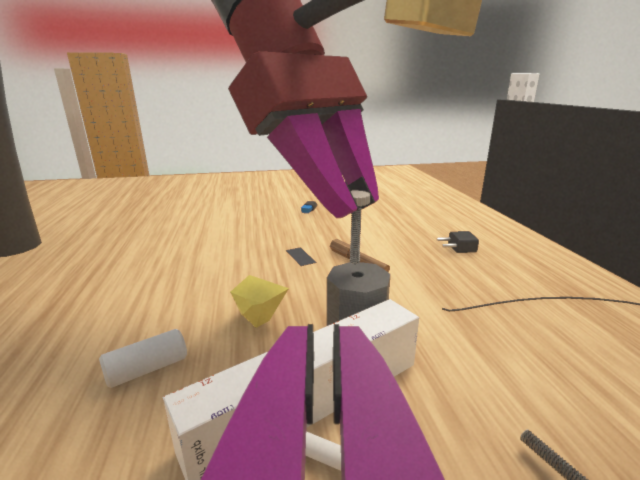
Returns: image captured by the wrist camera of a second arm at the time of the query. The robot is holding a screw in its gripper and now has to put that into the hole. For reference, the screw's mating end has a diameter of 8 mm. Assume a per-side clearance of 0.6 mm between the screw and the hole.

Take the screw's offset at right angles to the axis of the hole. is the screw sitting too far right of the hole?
no

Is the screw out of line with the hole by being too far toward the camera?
No
